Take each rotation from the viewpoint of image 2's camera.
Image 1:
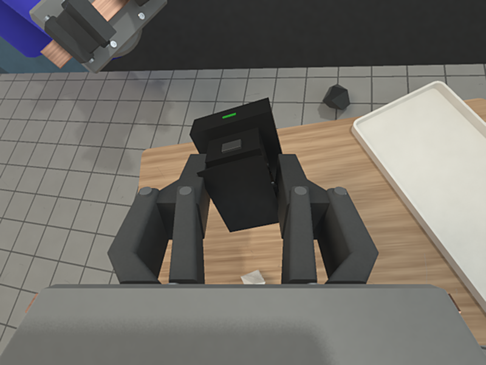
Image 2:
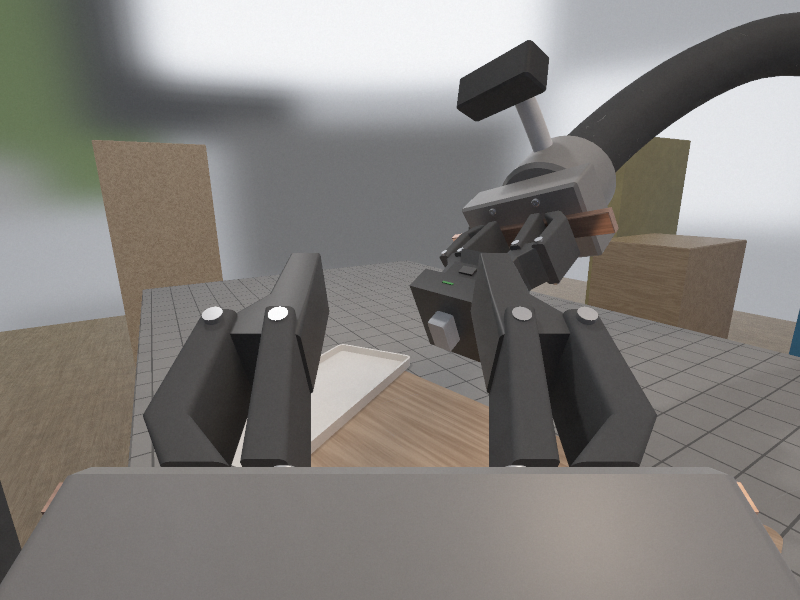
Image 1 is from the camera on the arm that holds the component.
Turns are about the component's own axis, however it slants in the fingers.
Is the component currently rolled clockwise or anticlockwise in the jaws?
clockwise
